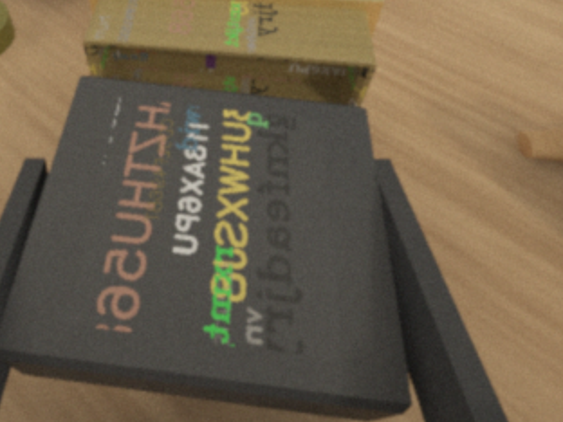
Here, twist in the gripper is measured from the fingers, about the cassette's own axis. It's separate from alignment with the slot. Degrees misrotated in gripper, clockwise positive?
+3°

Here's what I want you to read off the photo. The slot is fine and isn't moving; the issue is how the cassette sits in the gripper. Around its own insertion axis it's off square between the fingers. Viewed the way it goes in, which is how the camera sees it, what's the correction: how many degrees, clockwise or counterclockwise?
3 degrees counterclockwise

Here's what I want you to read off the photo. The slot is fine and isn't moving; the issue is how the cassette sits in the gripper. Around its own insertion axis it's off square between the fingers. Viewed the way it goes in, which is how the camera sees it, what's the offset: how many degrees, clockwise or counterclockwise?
3 degrees clockwise

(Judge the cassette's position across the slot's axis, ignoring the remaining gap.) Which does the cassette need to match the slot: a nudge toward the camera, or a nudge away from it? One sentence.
It needs a nudge away from the camera.

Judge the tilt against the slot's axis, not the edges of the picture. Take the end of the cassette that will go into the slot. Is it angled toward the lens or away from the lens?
Toward the lens

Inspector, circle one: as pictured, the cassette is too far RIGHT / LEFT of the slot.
Left

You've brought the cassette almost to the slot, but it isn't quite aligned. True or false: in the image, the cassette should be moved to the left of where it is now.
False

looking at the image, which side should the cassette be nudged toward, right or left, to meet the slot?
right

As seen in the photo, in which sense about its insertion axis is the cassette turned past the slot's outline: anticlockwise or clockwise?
clockwise

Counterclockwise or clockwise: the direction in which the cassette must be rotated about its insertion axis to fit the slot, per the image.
counterclockwise

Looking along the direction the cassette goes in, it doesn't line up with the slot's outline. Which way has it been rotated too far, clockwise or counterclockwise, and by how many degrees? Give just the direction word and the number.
clockwise 3
